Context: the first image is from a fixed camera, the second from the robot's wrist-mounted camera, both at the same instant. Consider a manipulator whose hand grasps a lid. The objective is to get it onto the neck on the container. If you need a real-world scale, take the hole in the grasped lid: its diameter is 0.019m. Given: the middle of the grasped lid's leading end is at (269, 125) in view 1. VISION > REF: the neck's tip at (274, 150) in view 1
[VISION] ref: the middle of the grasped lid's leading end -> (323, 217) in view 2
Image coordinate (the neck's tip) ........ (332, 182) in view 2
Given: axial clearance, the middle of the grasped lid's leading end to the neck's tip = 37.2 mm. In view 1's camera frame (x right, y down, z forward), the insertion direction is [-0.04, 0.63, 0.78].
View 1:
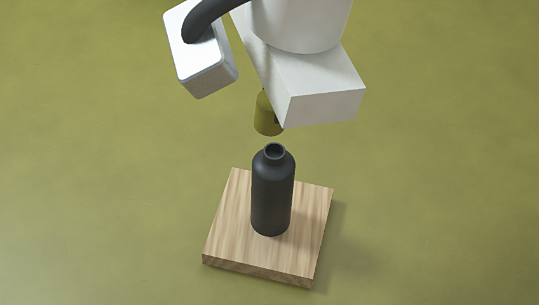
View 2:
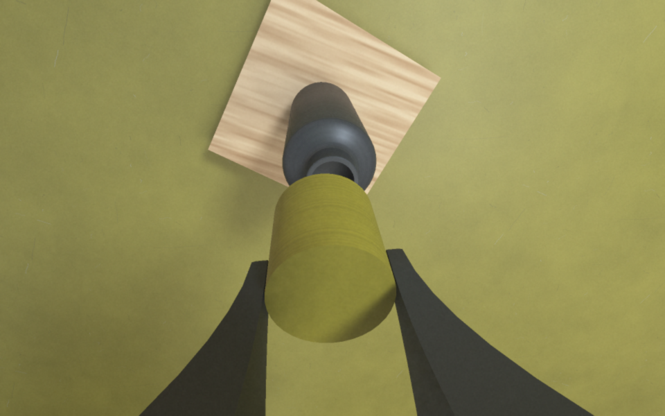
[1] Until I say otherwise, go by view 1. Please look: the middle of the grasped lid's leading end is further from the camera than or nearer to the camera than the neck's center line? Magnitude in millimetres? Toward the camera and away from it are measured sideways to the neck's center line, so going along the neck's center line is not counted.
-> 6.1 mm nearer
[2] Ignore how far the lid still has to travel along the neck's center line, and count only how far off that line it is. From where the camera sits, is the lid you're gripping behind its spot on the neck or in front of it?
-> In front
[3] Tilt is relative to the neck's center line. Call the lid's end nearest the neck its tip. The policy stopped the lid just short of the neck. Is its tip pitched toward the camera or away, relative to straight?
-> Its tip is pitched toward the camera.
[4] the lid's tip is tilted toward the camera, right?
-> yes
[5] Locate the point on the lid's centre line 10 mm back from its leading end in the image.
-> (270, 115)
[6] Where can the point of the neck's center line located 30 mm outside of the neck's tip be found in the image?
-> (276, 125)
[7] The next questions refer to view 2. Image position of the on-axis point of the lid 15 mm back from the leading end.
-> (327, 257)
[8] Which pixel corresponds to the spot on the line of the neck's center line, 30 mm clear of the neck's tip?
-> (339, 226)
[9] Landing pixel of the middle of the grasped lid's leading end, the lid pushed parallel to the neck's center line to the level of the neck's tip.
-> (319, 163)
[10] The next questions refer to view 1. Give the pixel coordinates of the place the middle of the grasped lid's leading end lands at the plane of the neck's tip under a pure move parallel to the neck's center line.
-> (267, 156)
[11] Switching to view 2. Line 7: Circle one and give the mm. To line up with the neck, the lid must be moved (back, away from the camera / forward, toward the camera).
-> Back, away from the camera, 7.1 mm
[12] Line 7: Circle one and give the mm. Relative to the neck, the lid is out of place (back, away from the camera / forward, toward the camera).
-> Forward, toward the camera, 7.1 mm
